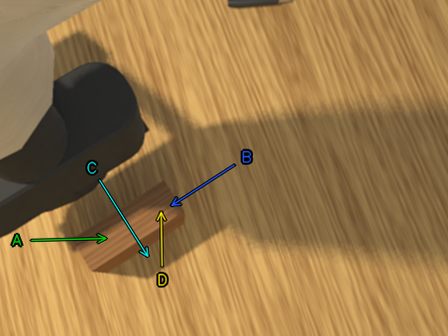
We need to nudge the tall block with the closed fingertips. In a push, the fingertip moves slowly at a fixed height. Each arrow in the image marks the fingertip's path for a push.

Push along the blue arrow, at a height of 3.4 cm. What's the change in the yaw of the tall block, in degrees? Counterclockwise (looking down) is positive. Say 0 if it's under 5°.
0
